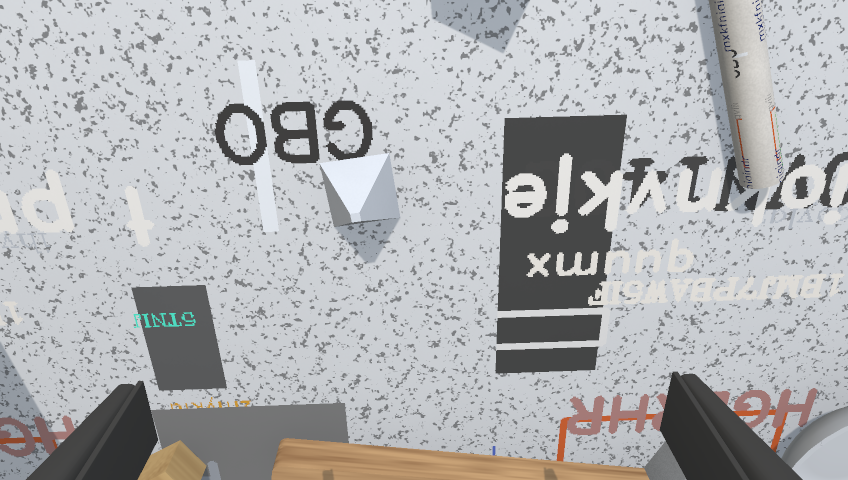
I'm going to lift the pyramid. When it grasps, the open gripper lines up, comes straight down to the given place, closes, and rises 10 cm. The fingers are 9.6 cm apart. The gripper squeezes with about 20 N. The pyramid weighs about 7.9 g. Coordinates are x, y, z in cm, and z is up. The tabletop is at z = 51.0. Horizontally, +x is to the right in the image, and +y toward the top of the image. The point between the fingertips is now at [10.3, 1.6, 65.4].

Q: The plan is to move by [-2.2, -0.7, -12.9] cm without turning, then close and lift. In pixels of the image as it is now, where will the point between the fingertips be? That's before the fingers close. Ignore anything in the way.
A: [351, 194]

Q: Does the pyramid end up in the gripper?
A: Yes.

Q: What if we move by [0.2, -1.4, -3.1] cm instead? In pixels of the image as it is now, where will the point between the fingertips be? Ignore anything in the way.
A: [420, 362]

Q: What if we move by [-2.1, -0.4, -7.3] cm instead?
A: [340, 250]

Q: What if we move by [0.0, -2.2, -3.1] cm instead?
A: [411, 389]

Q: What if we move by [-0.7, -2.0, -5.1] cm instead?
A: [386, 337]

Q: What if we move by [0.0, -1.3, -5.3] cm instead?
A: [410, 313]

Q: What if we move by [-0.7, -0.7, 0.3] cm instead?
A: [373, 446]
